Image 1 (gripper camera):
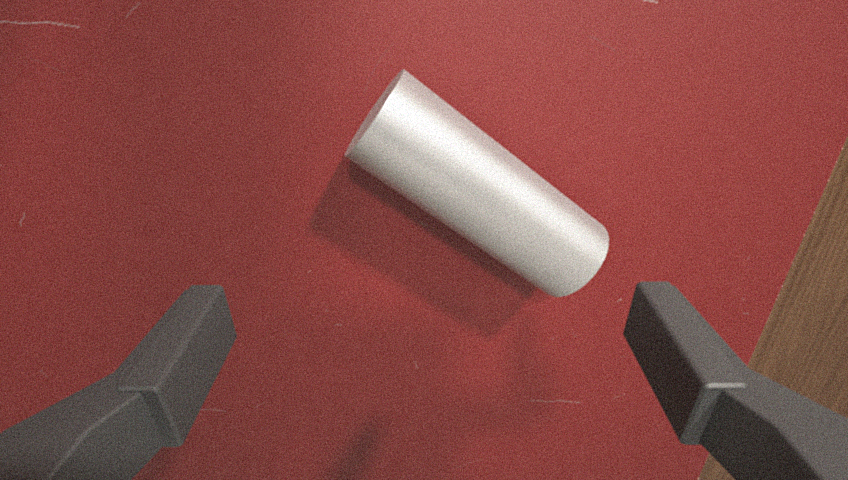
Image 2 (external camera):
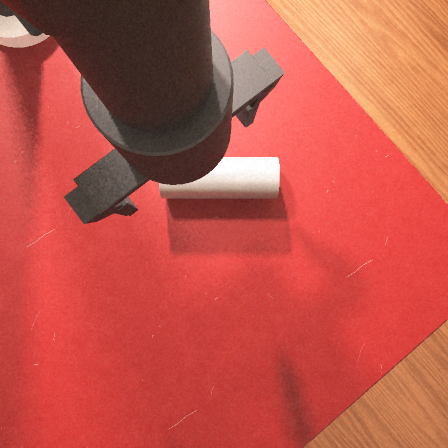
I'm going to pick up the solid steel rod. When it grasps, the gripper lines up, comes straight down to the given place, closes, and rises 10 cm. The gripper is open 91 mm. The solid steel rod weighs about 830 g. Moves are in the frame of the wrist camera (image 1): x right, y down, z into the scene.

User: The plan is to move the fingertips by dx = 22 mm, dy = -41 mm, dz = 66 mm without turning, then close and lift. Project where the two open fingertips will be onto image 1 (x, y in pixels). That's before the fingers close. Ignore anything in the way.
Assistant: [362, 174] and [608, 172]

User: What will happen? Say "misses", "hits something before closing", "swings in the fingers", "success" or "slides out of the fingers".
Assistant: hits something before closing

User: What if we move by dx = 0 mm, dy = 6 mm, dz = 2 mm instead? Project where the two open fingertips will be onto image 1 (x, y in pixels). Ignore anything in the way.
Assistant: [235, 337] and [624, 335]

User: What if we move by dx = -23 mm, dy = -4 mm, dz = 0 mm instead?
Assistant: [129, 292] and [525, 289]

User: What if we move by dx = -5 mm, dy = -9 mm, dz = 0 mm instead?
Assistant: [208, 273] and [605, 270]

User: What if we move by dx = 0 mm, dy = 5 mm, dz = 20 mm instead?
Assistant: [260, 317] and [594, 315]
